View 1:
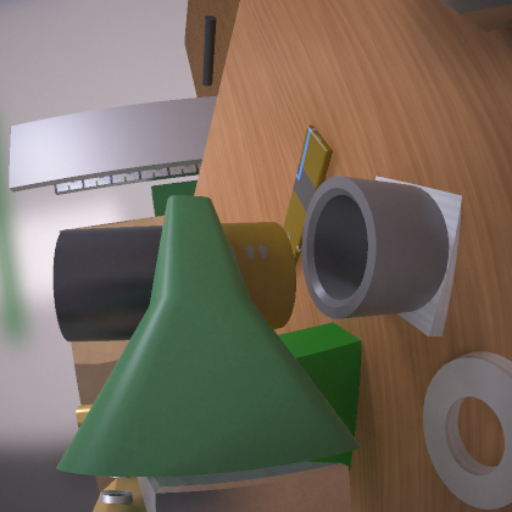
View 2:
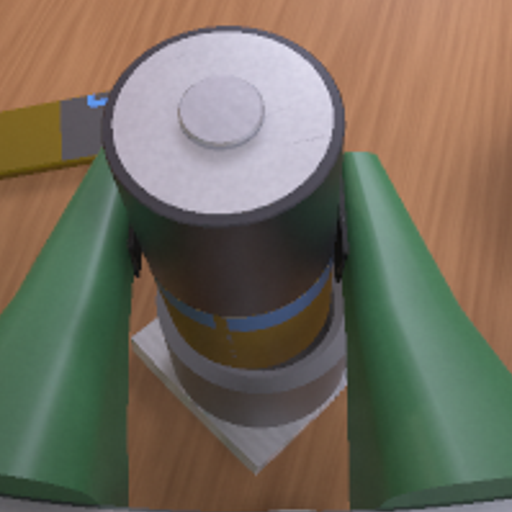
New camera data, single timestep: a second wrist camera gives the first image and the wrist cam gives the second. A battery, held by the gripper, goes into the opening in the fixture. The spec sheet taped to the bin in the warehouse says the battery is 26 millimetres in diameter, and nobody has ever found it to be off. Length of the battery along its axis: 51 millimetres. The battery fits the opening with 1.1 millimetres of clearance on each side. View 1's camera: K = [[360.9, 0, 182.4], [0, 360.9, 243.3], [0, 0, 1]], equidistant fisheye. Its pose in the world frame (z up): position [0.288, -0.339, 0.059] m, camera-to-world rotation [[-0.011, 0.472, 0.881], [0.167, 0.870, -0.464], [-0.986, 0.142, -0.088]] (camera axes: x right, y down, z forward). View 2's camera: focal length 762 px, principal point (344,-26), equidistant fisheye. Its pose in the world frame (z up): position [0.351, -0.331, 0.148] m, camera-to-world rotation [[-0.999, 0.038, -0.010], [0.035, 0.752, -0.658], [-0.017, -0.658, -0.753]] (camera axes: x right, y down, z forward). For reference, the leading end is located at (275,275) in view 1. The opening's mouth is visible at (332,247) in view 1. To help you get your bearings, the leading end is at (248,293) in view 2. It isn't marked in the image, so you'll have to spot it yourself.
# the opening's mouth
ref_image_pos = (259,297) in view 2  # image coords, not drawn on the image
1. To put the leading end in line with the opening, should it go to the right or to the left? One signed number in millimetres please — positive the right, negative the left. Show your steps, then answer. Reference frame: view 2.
Leading end at (248,293), opening at (259,297)
Gap along the axis ≈ 17.5 mm
Pushed straight in, it lands at (249,331)
Its miss has a component of 9.6 px to the left
Scale that way ≈ 5.54 px/mm
Offset = 9.6 / 5.54 = 1.7 mm
Answer: 1.7

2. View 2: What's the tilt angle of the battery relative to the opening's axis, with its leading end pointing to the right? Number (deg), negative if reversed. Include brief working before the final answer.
Leading end at (248,293)
50 mm back along its center line: (221,115)
If it were straight, that would be at (245,101)
The difference has a component of 23.7 px to the left
At about 9.46 px/mm, that's 23.7 / 9.46 = 2.5 mm
Its tail end leans asin(2.5 / 50) = 3° that way, so its leading end points to the right
Answer: 3

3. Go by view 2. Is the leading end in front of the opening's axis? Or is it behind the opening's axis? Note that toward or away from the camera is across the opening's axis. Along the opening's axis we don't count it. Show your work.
View 2: leading end at (248,293), opening at (259,297)
View 1: leading end at (275,275), opening at (332,247)
Let g be the gap along the axis, d the offset away from view 2's camera, and s the offset to the right in view 2
s ≈ -1.7 mm
In view 2 it looks 0.6 mm out along the axis: 0.4 g + 0.92 d + 0.01 s = 0.6
In view 1 it looks 13.9 mm out along the axis: 0.85 g + 0.26 d - 0.45 s = 13.9
Solving: g = 17.6 mm, d = -7.0 mm
Answer: in front

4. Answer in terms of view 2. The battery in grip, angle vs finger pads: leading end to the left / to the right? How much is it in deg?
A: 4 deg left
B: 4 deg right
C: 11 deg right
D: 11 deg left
B

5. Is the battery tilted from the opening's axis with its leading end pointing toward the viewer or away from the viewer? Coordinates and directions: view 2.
away

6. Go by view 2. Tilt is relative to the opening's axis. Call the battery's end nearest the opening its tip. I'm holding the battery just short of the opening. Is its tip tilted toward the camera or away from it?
Away from the camera.
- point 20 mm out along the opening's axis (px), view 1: (264,246)
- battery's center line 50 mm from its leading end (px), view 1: (65,285)
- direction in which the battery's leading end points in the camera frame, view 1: [0.99, -0.04, 0.11]
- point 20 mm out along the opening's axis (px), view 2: (259,248)
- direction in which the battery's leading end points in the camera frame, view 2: [-0.05, 0.72, 0.70]
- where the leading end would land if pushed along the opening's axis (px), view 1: (336,274)

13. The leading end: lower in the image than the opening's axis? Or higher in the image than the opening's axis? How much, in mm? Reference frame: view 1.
lower, 7.0 mm

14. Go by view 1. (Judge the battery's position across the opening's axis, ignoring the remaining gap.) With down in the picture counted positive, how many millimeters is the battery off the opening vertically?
7.0 mm
